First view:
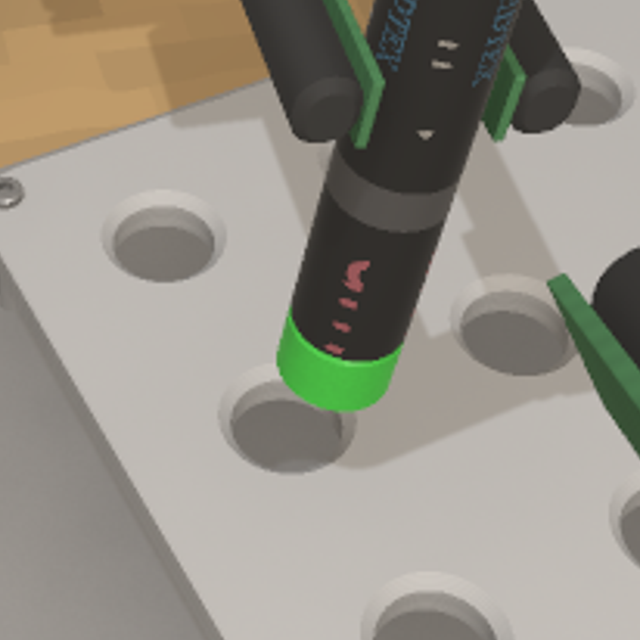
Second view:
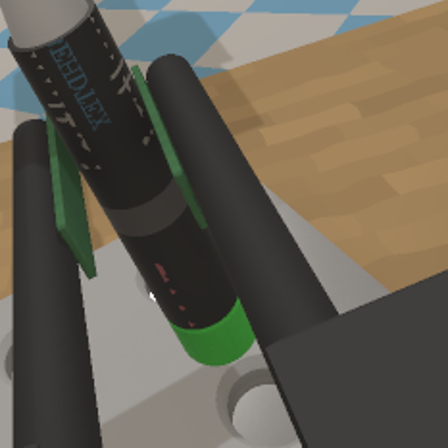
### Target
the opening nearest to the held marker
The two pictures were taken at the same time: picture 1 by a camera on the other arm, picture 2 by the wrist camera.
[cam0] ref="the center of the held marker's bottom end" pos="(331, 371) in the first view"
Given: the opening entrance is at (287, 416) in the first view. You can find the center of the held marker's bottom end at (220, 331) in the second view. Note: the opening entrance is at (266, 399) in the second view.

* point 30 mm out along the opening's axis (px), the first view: (300, 275)
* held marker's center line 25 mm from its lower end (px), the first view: (372, 239)
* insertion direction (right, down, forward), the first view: [0.01, 0.71, 0.71]
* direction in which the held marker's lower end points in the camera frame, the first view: [-0.12, 0.73, 0.67]
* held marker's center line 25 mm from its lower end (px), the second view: (169, 238)
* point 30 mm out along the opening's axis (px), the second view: (228, 281)
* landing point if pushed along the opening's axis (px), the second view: (238, 384)
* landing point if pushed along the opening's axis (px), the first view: (323, 436)
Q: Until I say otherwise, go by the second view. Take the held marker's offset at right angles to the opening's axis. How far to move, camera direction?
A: 4.2 mm toward the camera.
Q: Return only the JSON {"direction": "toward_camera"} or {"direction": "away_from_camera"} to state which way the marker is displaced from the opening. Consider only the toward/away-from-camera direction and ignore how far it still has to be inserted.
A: {"direction": "away_from_camera"}
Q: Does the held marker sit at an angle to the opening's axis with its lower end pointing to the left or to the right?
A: right
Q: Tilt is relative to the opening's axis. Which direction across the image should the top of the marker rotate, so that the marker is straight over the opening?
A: Right
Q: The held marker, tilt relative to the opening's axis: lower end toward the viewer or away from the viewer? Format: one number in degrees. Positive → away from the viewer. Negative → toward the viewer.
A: 1.3
